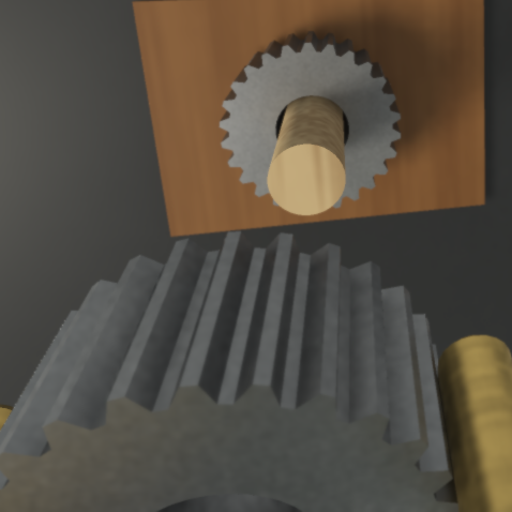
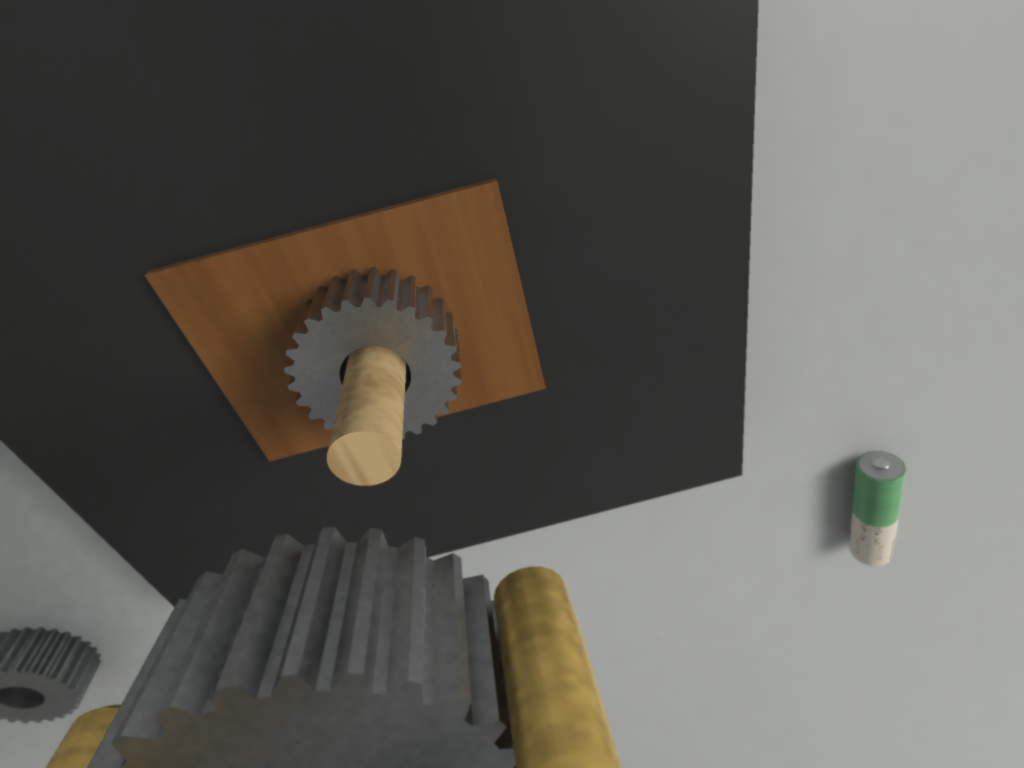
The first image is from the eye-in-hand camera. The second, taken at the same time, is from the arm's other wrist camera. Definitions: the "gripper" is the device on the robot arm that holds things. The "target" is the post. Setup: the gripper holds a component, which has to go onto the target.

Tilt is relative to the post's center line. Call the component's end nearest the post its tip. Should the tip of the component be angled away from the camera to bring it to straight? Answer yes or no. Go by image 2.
no
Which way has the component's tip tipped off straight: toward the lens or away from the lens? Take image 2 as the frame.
Away from the lens, by 9°.
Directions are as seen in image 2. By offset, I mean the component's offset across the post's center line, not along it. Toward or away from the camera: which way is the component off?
Toward the camera
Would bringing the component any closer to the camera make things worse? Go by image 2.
Yes
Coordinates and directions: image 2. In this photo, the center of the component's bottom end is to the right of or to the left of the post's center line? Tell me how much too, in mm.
right, 1 mm
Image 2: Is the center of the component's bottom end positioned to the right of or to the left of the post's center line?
right
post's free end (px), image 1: (306, 180)
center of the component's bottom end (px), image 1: (255, 381)
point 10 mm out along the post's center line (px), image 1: (303, 209)
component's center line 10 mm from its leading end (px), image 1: (236, 490)
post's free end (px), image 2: (364, 459)
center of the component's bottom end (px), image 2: (347, 661)
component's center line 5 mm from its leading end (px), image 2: (339, 708)
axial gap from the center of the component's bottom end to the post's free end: 36 mm
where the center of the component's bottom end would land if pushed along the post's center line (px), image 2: (374, 433)
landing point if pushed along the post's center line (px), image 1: (286, 209)
